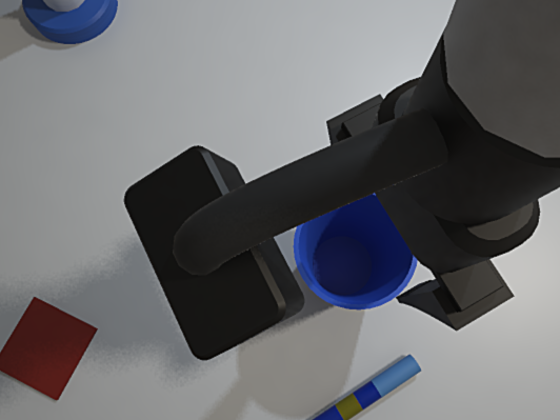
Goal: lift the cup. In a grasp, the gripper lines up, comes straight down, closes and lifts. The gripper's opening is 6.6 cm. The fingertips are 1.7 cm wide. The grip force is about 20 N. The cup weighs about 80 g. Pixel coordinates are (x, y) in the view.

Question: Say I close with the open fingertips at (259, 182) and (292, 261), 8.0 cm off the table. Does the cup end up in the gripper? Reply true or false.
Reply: false
